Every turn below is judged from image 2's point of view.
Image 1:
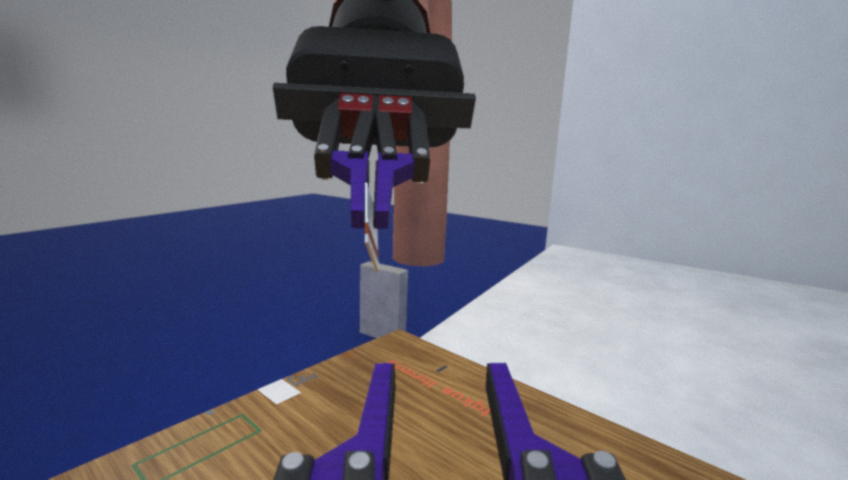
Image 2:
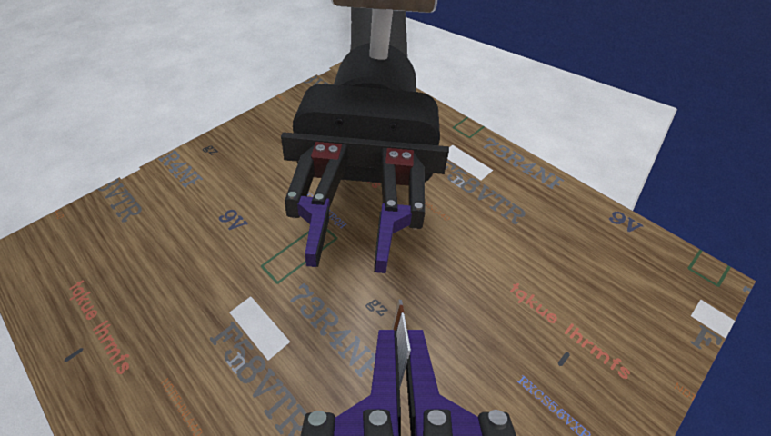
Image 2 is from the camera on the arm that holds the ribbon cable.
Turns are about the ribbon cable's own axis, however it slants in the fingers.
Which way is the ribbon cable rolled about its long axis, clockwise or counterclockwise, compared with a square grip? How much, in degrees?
13 deg clockwise
